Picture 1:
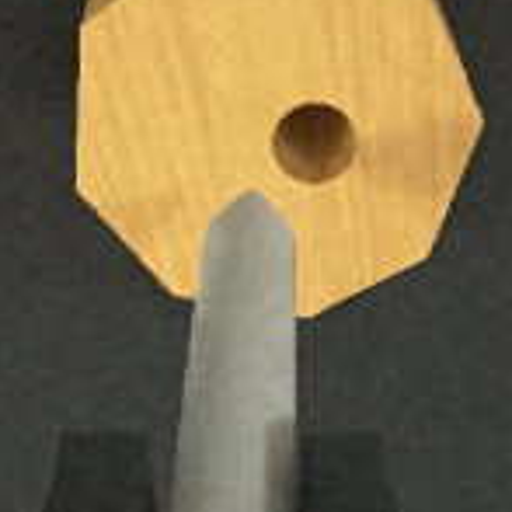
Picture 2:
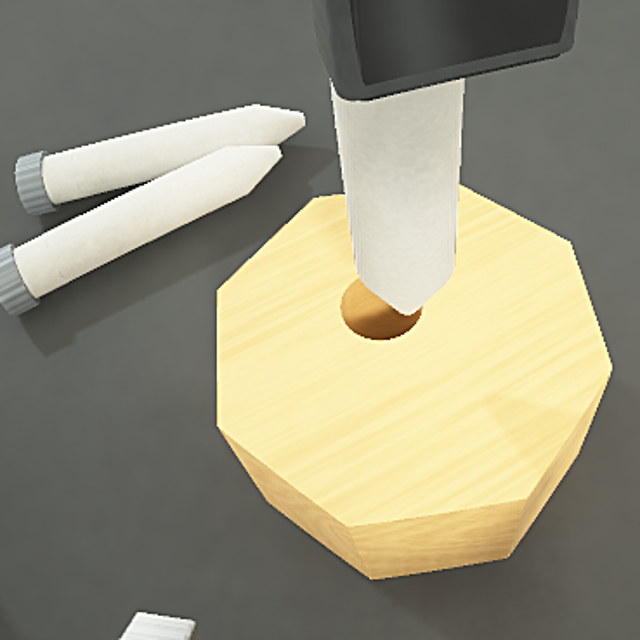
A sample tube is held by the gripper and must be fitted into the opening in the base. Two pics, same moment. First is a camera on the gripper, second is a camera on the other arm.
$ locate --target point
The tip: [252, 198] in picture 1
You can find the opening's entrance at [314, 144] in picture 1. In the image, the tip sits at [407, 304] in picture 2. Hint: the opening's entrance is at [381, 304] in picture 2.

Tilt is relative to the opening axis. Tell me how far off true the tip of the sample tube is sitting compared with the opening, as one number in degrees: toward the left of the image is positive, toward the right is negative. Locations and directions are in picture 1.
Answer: -3°
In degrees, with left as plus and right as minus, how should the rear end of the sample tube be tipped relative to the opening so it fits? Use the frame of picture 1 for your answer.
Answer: -3°
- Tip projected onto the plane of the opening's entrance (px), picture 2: [411, 351]
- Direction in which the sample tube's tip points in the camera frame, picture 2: [-0.03, 0.60, 0.80]
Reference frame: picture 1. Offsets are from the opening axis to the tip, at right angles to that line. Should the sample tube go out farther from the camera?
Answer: No
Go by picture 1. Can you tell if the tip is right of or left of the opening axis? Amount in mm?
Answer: 11.9 mm left
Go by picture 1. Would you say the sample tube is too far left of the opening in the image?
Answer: Yes
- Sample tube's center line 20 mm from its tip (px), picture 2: [404, 234]
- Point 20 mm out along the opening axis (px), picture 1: [320, 203]
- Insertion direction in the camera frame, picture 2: [-0.01, 0.64, 0.77]
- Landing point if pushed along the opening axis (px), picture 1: [251, 152]
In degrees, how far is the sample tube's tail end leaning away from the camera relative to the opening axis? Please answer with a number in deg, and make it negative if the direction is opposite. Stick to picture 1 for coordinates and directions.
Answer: 0
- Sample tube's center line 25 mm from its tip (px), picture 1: [247, 286]
